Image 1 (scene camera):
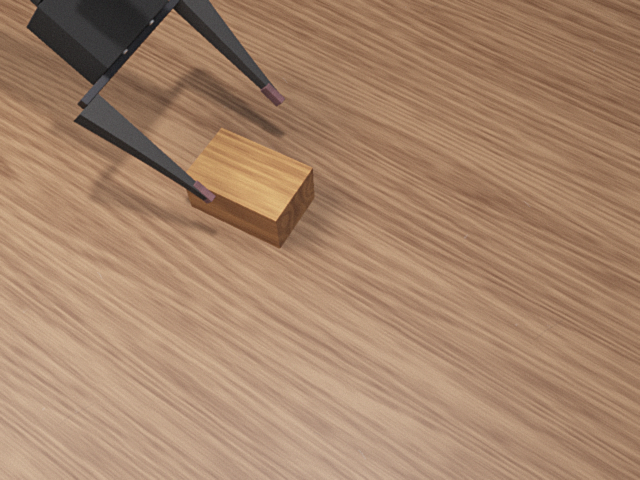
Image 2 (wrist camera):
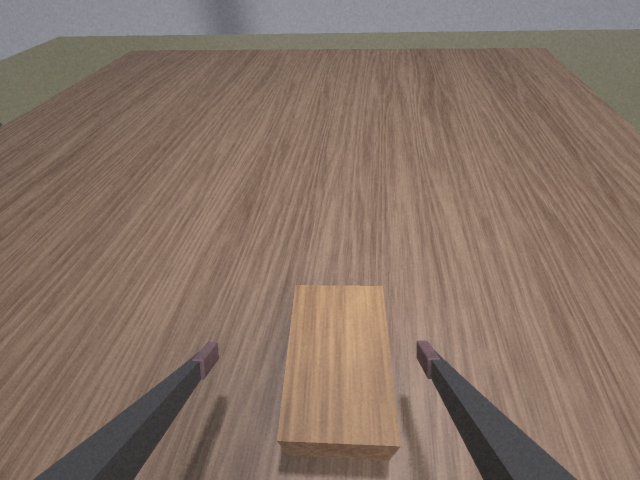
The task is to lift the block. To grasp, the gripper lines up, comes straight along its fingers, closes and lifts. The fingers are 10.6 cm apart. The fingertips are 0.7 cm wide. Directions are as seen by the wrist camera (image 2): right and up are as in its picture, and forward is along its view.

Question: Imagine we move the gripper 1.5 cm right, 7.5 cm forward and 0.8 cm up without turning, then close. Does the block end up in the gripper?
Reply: Yes

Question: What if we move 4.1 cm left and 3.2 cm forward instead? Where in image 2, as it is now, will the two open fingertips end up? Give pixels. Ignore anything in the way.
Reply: [171, 332] and [335, 331]

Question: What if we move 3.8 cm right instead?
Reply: [289, 350] and [488, 349]
